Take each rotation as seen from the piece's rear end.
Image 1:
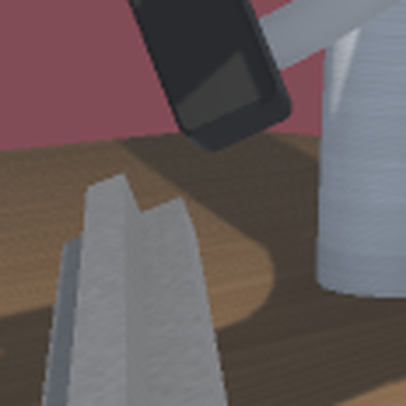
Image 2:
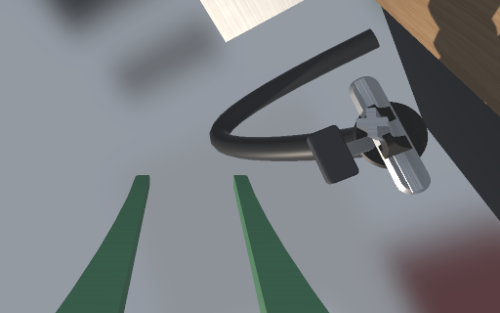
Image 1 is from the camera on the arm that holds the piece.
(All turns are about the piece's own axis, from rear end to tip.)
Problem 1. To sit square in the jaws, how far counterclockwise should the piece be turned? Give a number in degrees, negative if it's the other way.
-22.1
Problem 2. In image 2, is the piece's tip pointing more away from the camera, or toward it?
Toward
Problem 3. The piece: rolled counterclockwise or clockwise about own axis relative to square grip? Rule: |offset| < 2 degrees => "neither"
Counterclockwise
